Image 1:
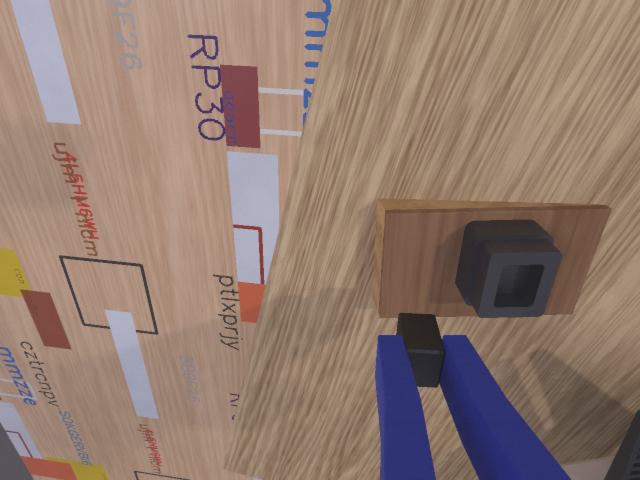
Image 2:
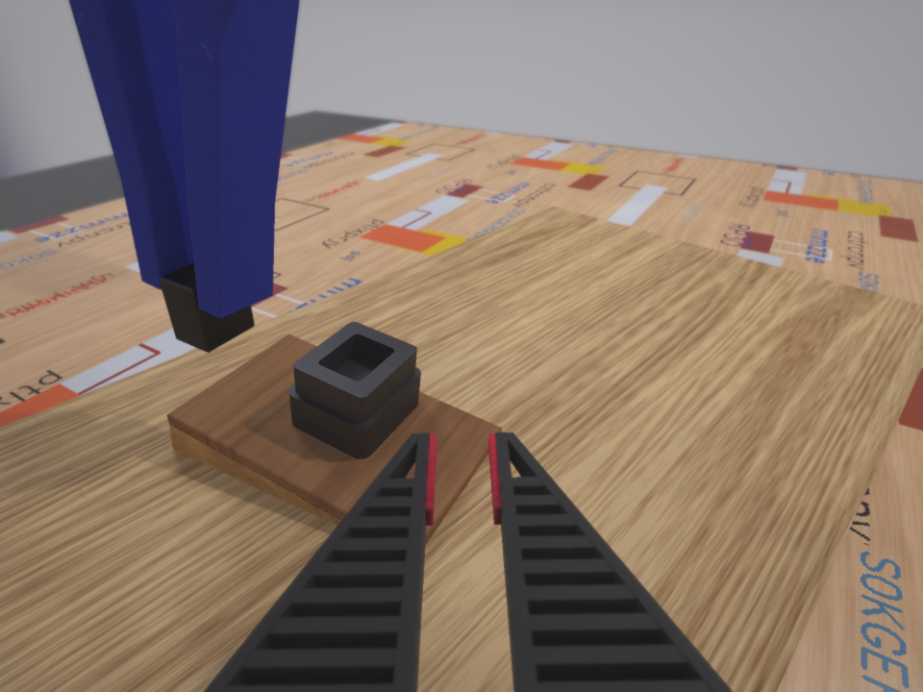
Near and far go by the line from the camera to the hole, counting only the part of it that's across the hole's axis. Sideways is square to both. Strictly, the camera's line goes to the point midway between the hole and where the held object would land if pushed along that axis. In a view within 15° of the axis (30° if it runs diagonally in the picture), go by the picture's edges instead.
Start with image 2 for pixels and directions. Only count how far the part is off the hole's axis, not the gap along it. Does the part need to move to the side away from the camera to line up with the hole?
No

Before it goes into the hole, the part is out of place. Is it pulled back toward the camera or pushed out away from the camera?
Pushed out

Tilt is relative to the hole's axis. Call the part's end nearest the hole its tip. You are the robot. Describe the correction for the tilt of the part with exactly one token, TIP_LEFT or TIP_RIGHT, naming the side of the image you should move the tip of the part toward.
TIP_LEFT

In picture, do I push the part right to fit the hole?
Yes

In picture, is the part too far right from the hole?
No

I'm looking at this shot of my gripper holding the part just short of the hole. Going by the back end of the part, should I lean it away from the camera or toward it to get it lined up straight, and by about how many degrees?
Toward the camera, 3.3°

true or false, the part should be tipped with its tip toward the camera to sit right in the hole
false

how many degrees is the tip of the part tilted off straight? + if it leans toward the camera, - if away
+3.3°
